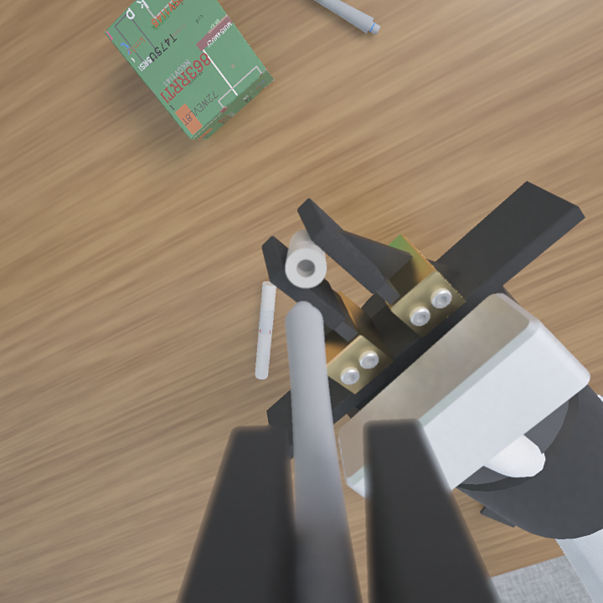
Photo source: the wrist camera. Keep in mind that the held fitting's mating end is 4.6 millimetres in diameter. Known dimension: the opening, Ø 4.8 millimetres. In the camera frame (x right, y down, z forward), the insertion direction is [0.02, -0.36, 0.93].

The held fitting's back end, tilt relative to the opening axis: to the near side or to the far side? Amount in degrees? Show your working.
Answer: Tip at (302, 310)
50 mm back along its center line: (320, 512)
If it were straight, that would be at (296, 485)
The difference has a component of 28.0 px to the far side
At about 7.02 px/mm, that's 28.0 / 7.02 = 4.0 mm
Its back end leans asin(4.0 / 50) = 5° that way, so its tip points to the near side
=> far side, 5 degrees
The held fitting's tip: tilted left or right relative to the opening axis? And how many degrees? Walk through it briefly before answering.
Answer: Tip at (302, 310)
50 mm back along its center line: (320, 512)
If it were straight, that would be at (296, 485)
The difference has a component of 25.5 px right
At about 9.09 px/mm, that's 25.5 / 9.09 = 2.8 mm
Its back end leans asin(2.8 / 50) = 3° that way, so its tip points left
=> left, 3 degrees
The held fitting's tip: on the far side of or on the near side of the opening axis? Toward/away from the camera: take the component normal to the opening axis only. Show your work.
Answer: Tip at (302, 310), opening at (305, 268)
Gap along the axis ≈ 20.7 mm
Pushed straight in, it lands at (303, 280)
Its miss has a component of 11.7 px to the far side
Scale that way ≈ 3.74 px/mm
Offset = 11.7 / 3.74 = 3.1 mm
=> far side
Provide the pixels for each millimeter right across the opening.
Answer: 3.9
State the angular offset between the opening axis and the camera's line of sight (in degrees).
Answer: 17 degrees
